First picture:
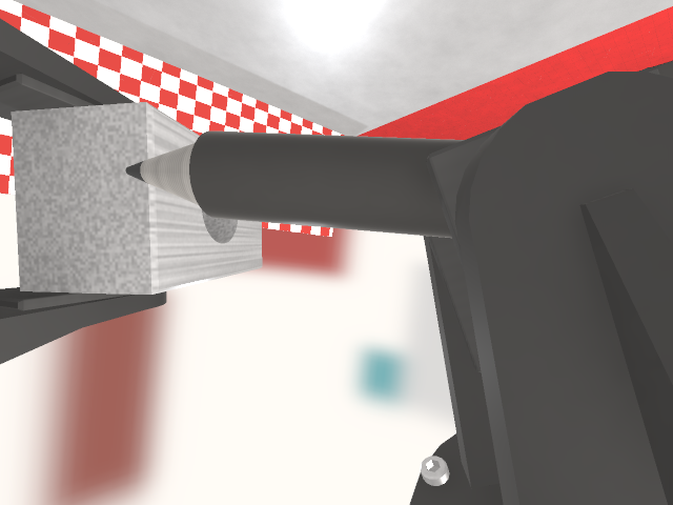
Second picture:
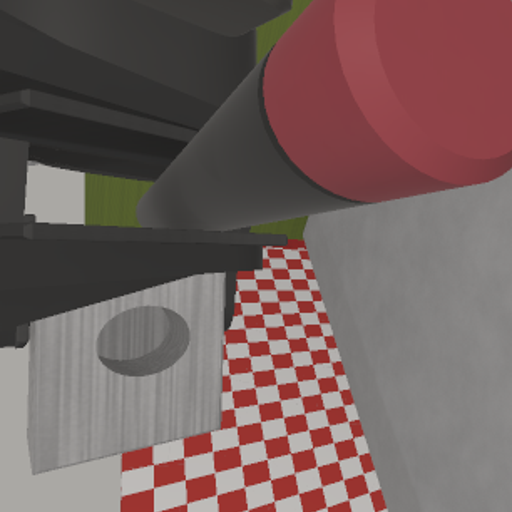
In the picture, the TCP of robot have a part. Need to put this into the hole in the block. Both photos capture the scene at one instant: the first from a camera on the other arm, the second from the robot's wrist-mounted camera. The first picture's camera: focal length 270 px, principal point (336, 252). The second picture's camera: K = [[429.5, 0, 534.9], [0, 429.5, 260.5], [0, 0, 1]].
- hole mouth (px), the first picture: (222, 210)
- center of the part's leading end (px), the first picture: (129, 170)
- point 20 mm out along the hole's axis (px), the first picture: (305, 208)
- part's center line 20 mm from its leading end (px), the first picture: (273, 179)
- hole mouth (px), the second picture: (146, 340)
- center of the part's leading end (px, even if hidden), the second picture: (164, 217)
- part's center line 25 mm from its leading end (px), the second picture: (180, 209)
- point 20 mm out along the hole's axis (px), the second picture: (168, 356)
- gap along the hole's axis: 3 mm
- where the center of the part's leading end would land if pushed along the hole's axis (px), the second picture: (161, 218)
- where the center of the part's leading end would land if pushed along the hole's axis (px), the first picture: (111, 171)
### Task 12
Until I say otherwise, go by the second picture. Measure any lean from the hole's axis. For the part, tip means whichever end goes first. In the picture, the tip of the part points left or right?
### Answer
right
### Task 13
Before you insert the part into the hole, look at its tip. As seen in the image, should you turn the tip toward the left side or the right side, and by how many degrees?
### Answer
The left side, 5 degrees
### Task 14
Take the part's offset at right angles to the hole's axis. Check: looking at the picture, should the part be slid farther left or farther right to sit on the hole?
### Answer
Farther left
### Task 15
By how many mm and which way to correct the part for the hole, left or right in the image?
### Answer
4 mm left
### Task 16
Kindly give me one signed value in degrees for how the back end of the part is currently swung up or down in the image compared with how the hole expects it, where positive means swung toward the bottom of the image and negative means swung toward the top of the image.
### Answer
-2°
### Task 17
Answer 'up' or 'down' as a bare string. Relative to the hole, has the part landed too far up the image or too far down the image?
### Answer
up
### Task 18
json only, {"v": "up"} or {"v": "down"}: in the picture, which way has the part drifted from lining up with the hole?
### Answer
{"v": "up"}
